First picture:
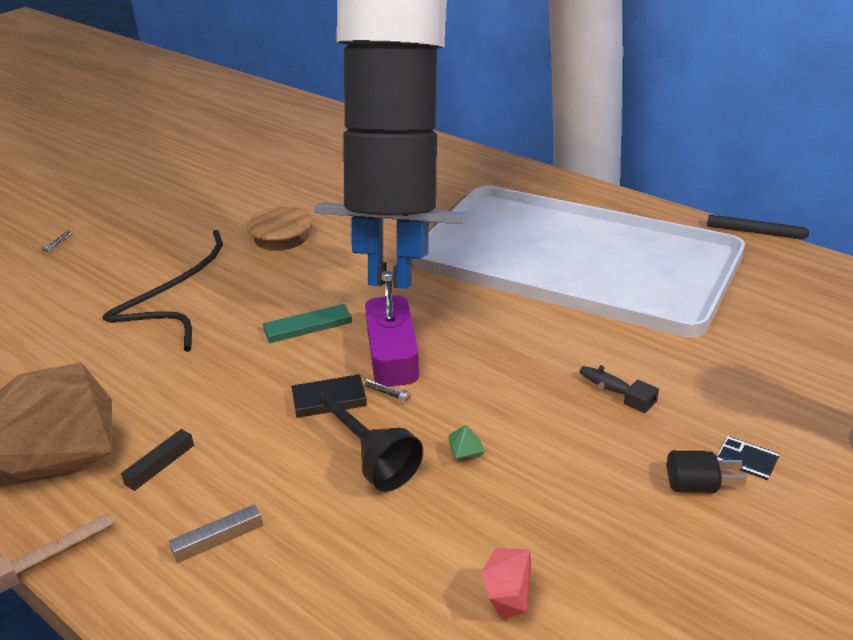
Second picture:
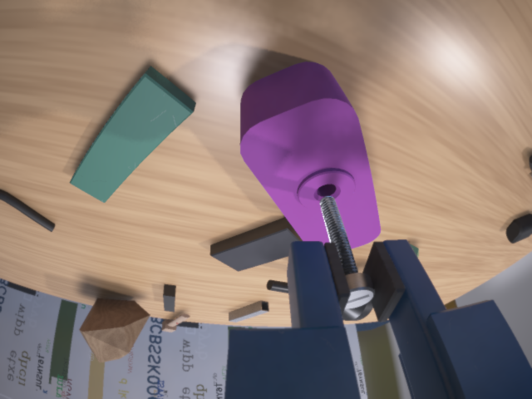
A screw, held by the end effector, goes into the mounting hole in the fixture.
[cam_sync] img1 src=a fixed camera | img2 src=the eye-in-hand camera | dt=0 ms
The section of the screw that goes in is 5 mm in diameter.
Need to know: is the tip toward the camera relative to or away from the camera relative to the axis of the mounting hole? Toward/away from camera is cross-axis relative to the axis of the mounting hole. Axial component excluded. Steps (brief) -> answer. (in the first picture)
The first picture: tip at (389, 317), mounting hole at (390, 318)
The second picture: tip at (327, 201), mounting hole at (327, 193)
Let g be the gap along the axis, d the offset away from the first picture's camera, and s the offset to the right in the first picture
s ≈ -0.7 mm
In the first picture it looks 0.8 mm out along the axis: 0.82 g + 0.57 d = 0.8
In the second picture it looks 2.4 mm out along the axis: 0.79 g - 0.61 d - 0.02 s = 2.4
Solving: g = 1.9 mm, d = -1.4 mm
Final answer: toward
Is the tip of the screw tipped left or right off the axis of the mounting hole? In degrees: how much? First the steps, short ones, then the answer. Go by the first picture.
Tip at (389, 317)
30 mm back along its center line: (388, 278)
If it were straight, that would be at (386, 281)
The difference has a component of 1.7 px right
At about 1.44 px/mm, that's 1.7 / 1.44 = 1.2 mm
Its tail end leans asin(1.2 / 30) = 2° that way, so its tip points left
Final answer: left, 2°
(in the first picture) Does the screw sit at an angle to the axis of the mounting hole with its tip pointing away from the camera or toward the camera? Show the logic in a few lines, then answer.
If it were straight, the screw would be seen about 55° from end-on
It's seen about 66° from end-on
Its tail end leans 66 - 55 = 11° away from the camera, so its tip points toward the camera
Final answer: toward
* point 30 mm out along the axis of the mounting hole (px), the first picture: (387, 283)
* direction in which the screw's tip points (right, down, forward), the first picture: [0.01, 0.91, 0.41]
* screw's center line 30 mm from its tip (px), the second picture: (351, 285)
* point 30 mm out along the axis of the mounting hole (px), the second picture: (350, 285)
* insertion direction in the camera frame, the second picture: [-0.07, -0.77, 0.63]
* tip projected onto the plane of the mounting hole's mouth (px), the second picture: (325, 196)
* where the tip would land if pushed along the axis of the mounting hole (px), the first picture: (389, 319)
